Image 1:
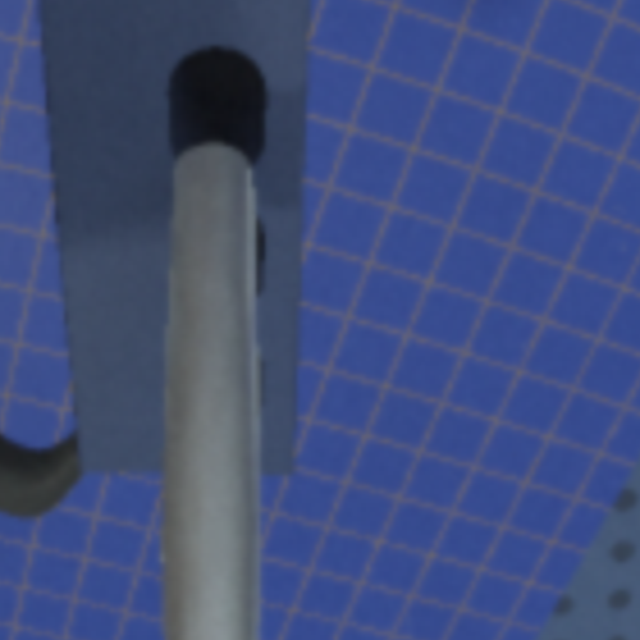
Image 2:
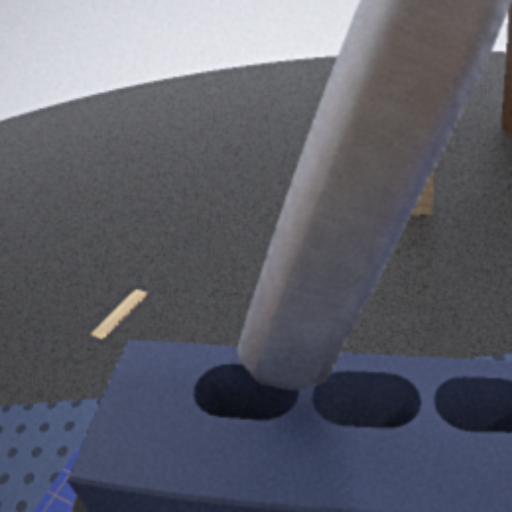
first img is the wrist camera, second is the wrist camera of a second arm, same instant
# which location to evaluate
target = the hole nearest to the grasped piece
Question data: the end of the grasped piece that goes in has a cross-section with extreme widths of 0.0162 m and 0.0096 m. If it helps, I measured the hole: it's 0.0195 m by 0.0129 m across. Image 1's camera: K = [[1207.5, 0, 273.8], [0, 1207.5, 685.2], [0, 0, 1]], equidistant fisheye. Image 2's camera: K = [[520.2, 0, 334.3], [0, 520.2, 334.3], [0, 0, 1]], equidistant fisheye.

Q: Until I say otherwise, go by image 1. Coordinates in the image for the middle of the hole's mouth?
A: [217, 114]
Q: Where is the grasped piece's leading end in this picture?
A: [215, 170]
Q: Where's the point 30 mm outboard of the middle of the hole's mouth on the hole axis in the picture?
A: [202, 205]
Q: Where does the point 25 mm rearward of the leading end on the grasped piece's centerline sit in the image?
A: [213, 309]
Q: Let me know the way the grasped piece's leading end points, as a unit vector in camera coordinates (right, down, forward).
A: [-0.02, -0.91, 0.41]
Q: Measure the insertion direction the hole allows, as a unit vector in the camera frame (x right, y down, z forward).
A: [0.01, -0.73, 0.68]
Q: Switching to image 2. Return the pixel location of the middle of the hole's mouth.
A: [245, 390]
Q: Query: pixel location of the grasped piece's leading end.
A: [278, 374]
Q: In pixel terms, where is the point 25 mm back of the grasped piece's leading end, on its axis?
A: [325, 260]
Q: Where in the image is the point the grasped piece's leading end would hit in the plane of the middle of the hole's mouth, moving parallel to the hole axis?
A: [280, 393]
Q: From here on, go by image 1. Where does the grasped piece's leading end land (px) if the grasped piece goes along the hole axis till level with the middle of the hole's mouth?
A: [217, 157]
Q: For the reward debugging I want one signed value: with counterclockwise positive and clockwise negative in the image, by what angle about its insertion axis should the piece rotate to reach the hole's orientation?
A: -5°
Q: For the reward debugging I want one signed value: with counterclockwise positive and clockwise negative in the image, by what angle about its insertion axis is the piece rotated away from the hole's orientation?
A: 5°
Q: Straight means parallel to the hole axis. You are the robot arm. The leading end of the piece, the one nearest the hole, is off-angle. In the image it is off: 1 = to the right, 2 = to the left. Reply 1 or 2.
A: 2
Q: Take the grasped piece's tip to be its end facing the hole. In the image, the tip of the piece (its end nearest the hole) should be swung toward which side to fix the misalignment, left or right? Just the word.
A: right
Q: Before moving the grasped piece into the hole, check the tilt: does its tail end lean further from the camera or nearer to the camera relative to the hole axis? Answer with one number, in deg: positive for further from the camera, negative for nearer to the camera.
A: 18
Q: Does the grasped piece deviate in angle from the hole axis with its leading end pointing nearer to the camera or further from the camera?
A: Nearer
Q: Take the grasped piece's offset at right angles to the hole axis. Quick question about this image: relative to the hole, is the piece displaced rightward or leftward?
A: It's displaced rightward.
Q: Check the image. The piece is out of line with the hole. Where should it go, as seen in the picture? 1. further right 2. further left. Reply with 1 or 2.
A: 2
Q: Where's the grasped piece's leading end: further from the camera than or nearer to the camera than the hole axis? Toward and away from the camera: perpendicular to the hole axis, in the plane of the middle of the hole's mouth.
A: Further
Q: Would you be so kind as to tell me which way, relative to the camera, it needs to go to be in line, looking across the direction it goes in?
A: Toward the camera
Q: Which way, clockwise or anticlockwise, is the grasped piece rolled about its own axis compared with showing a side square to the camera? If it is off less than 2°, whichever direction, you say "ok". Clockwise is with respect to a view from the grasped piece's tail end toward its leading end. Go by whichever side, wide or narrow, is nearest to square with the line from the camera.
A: Anticlockwise
